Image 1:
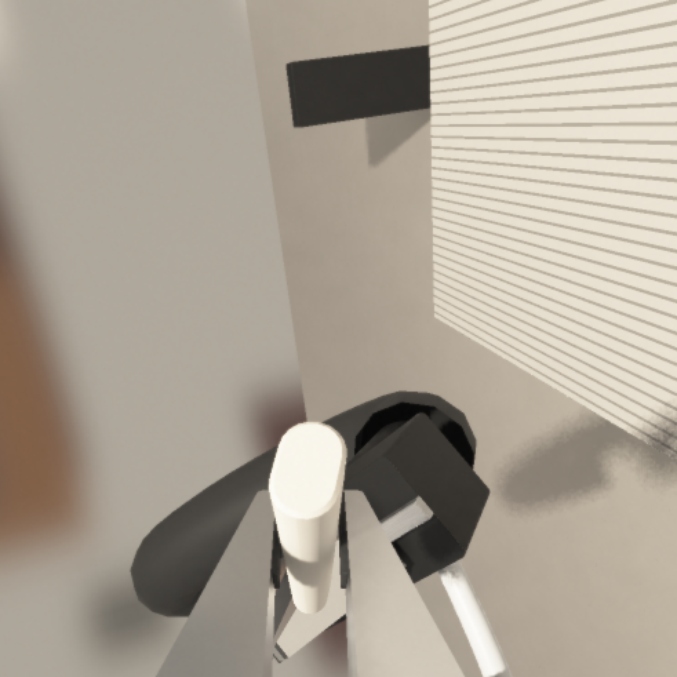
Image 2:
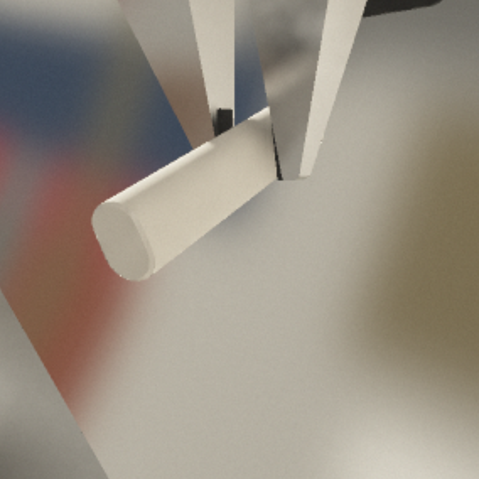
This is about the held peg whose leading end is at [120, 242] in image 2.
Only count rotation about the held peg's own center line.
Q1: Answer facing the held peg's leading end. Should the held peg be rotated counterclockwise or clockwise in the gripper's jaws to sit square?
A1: Clockwise
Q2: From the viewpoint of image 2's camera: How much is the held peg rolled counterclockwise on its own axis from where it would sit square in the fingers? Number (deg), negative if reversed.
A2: 13
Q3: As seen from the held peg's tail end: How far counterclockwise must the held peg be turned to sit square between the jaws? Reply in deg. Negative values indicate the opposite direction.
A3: 13
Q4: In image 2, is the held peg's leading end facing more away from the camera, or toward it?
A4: Toward
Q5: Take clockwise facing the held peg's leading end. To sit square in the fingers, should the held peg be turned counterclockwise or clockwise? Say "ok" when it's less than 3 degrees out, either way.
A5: Clockwise
